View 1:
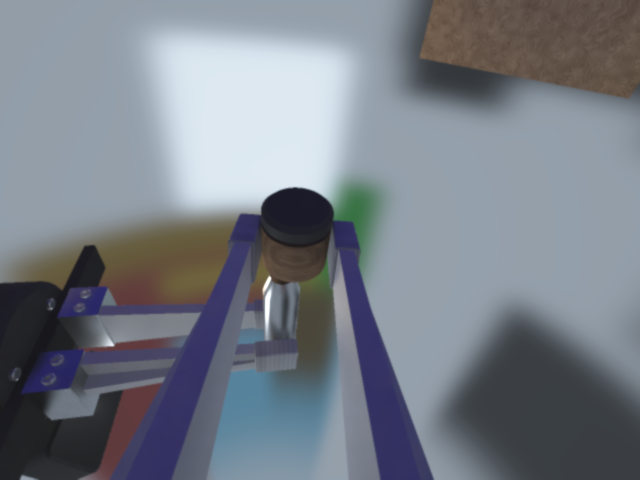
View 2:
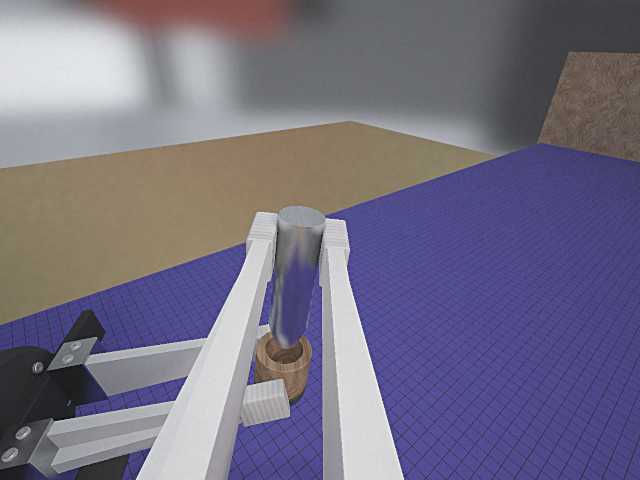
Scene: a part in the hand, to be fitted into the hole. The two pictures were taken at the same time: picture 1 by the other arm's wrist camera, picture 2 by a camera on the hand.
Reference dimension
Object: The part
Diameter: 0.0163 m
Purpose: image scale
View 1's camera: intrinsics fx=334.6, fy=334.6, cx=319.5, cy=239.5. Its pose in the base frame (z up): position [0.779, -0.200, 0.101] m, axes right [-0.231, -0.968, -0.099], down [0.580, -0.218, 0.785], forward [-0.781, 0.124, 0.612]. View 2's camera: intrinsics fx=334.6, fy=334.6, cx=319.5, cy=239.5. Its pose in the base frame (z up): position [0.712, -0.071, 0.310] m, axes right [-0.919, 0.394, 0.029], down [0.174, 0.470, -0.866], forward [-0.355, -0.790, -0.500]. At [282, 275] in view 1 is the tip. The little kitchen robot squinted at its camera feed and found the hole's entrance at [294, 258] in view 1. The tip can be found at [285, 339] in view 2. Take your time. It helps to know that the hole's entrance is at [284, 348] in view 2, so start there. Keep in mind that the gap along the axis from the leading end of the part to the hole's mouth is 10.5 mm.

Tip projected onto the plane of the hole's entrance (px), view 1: [282, 258]
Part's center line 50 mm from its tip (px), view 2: [299, 239]
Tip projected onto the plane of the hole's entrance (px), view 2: [283, 356]

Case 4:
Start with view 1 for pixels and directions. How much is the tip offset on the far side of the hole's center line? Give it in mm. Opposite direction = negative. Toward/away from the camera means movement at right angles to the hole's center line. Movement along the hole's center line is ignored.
-1

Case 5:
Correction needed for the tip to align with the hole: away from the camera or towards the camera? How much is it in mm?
Away, 1 mm

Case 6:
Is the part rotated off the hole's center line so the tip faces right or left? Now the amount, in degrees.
0°
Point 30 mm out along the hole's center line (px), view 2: [291, 297]
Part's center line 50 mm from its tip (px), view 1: [280, 335]
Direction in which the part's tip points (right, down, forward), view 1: [0.10, -0.71, -0.70]

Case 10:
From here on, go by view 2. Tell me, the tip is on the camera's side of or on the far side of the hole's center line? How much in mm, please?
Camera's side, 5 mm

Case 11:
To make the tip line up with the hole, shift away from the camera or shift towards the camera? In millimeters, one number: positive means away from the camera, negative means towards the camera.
5
